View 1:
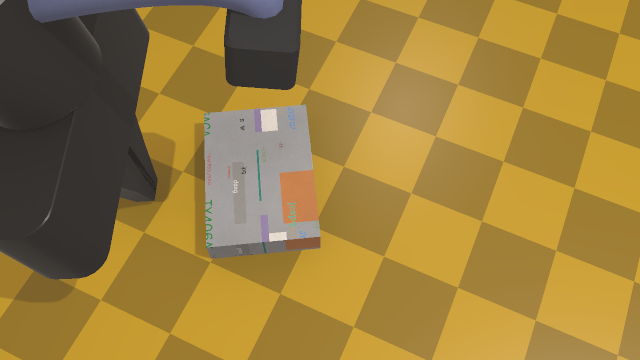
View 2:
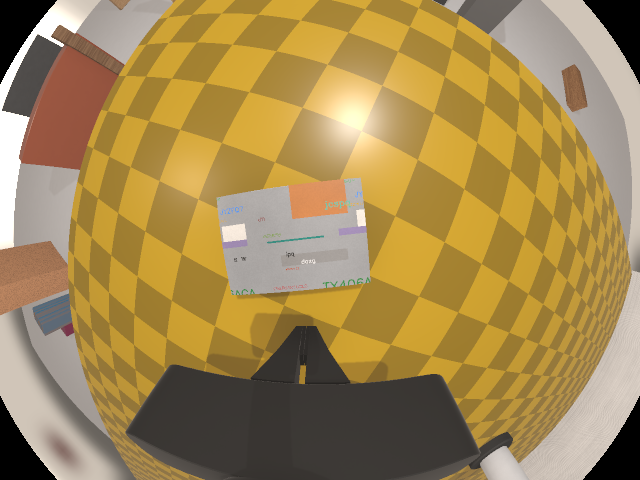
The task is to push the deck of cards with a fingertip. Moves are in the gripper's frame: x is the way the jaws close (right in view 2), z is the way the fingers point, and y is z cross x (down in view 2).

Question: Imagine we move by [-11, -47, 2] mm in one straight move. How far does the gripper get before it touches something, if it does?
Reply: About 29 mm
